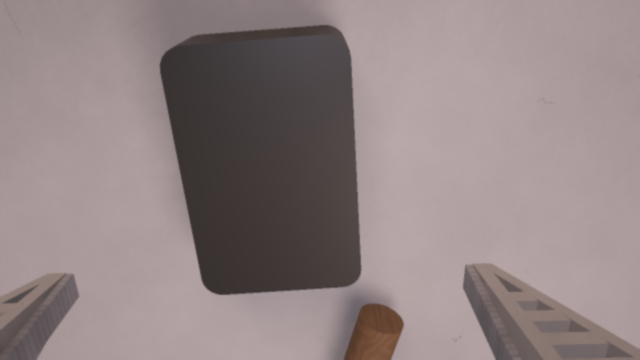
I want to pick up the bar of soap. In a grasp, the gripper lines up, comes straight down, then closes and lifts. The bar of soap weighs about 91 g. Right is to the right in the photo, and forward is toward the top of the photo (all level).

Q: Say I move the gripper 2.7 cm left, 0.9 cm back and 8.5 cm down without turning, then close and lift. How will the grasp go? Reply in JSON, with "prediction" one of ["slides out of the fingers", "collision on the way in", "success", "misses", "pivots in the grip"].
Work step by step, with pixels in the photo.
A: Open fingertips: (111, 163) and (316, 158)
Their height above the table: 0.4 cm
Way in: a finger hits the bar of soap at (317, 187).
Answer: {"prediction": "collision on the way in"}

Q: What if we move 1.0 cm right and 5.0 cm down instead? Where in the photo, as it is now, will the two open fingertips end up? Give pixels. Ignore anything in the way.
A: (191, 179) and (450, 173)

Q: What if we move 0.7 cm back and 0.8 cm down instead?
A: (101, 288) and (448, 280)

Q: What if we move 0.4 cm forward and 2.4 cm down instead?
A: (120, 209) and (437, 202)
